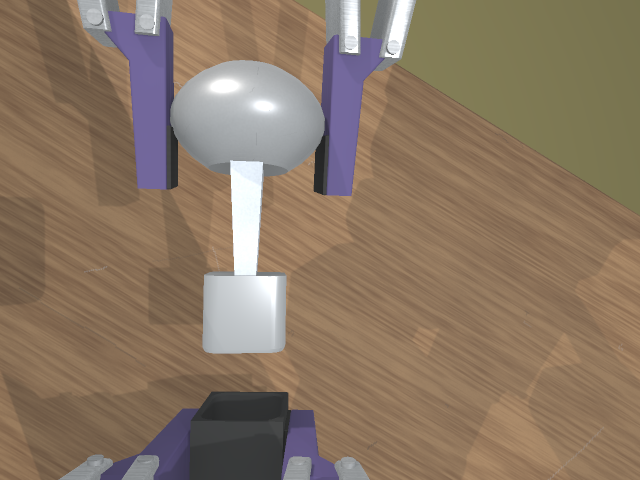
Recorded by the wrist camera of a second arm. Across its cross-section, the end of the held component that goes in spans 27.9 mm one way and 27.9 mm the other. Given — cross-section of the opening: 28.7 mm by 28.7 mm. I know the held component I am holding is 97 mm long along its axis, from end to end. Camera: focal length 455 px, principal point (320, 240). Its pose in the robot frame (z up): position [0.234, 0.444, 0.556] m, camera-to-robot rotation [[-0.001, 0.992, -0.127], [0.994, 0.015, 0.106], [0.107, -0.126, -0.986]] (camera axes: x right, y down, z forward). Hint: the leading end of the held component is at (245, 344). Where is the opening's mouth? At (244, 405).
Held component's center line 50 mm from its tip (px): (247, 206)
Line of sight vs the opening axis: 71°
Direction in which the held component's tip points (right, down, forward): [-0.02, 1.00, -0.02]
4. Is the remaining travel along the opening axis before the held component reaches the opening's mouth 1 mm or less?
No
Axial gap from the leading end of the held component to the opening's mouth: 27 mm
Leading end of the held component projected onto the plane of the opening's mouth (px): (244, 419)
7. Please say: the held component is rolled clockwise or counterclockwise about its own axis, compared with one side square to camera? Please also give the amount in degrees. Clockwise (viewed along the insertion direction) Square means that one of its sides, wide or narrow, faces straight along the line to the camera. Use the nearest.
Clockwise, 2°
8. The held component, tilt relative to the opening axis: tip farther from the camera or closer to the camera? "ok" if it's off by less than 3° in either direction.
ok
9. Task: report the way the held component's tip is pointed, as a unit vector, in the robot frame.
[0.99, 0.00, -0.11]
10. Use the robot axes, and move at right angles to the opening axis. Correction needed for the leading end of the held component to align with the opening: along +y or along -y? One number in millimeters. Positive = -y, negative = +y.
1
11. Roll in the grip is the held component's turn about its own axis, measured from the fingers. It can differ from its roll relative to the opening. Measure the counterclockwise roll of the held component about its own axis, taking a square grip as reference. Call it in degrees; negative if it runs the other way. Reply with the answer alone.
-4
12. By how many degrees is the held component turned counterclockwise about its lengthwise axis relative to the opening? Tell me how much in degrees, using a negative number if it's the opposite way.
6
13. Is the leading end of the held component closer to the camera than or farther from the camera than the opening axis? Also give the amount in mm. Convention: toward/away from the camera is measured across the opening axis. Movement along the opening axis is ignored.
Closer, 14 mm
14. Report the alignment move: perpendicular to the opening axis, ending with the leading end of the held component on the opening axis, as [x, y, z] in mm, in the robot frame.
[-1.6, -0.9, -14.3]
